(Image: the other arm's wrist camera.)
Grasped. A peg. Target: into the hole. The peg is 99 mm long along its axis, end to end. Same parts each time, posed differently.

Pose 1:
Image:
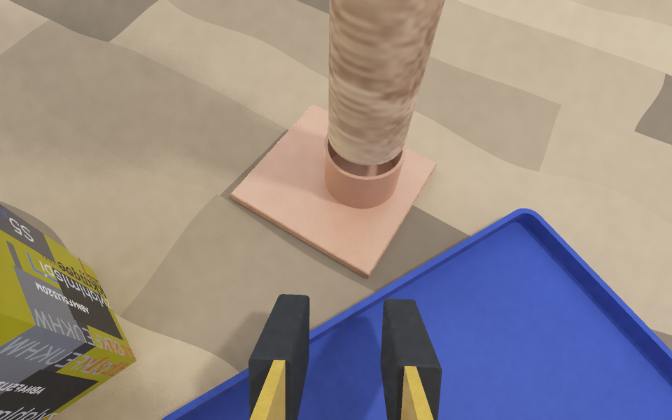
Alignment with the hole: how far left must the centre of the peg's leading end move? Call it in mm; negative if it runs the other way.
0.0
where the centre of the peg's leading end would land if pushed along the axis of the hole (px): [365, 145]

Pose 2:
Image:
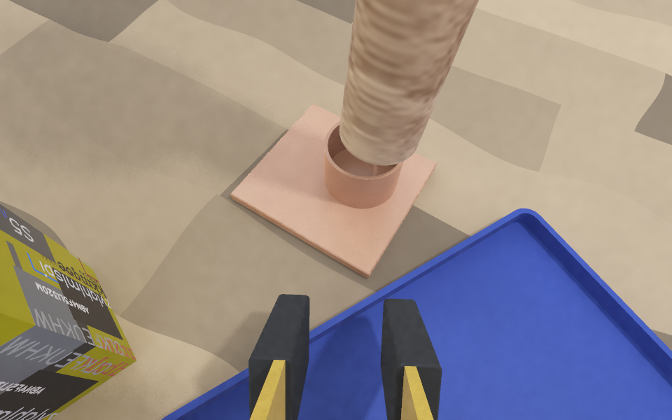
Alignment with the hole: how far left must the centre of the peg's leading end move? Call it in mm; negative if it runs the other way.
4.8
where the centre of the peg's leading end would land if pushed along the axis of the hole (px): [375, 152]

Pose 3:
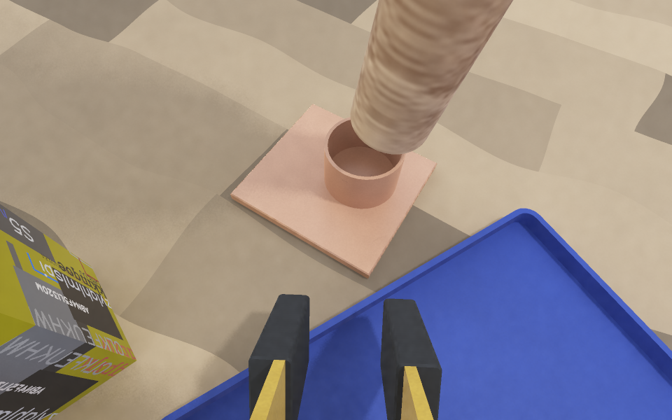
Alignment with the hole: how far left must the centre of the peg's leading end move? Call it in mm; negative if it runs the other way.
8.2
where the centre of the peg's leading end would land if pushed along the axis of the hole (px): [384, 146]

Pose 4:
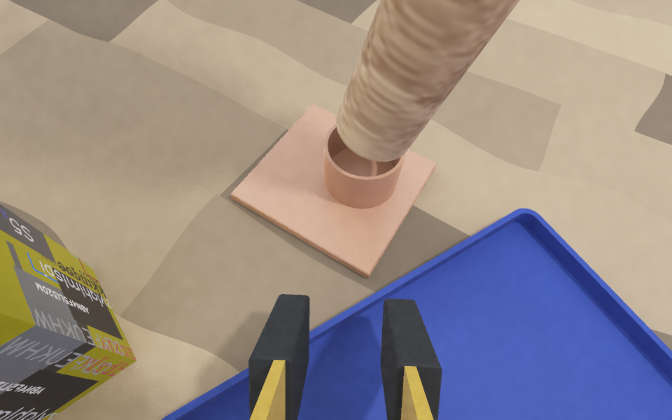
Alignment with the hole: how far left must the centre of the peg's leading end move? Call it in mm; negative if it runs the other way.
2.7
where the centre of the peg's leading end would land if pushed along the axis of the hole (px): [371, 147]

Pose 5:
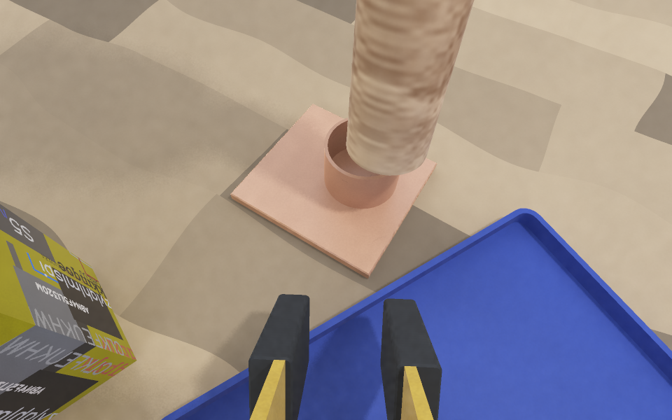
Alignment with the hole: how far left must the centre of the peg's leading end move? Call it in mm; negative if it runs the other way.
8.5
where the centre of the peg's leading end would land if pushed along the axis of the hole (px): [383, 162]
